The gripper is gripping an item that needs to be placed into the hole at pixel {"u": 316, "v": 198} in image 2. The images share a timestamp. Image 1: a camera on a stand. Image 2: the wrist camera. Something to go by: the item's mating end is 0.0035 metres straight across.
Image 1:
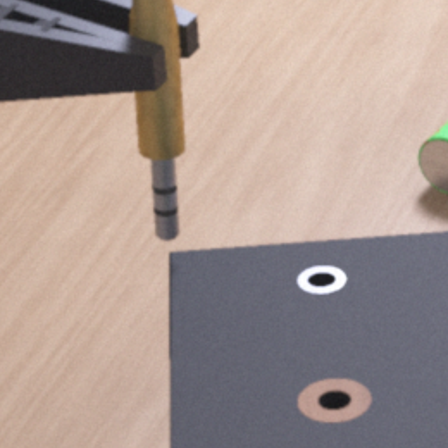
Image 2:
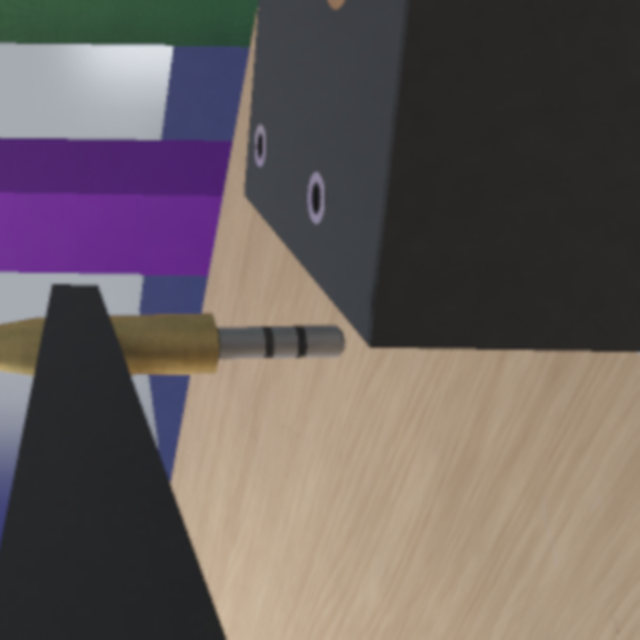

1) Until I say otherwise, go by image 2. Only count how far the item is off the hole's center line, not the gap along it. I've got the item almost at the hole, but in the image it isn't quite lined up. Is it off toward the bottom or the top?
bottom
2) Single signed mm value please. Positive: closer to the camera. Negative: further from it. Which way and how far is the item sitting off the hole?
16.7
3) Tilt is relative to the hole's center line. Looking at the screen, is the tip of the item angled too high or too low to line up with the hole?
Too high
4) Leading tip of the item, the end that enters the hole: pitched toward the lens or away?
Toward the lens
